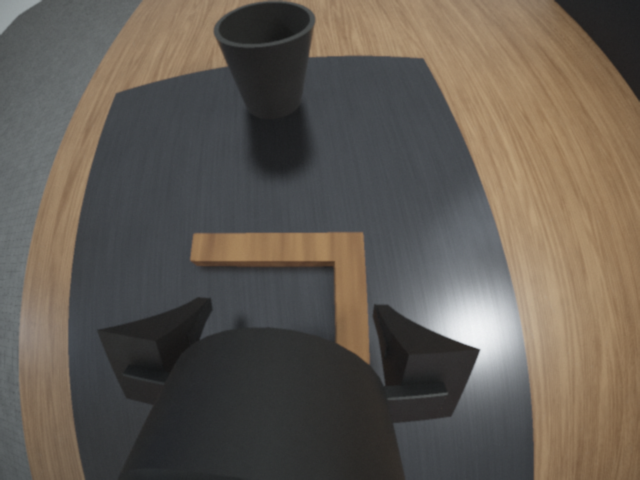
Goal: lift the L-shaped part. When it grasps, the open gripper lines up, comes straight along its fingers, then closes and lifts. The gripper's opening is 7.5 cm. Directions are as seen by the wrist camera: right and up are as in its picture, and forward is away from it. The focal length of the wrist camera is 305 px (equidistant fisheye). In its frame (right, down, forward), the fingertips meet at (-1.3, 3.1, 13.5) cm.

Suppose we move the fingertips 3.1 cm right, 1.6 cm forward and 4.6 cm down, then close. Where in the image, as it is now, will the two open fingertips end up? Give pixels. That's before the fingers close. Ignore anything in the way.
(283, 381) and (419, 380)

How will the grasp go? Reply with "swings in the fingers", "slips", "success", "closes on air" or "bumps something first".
success
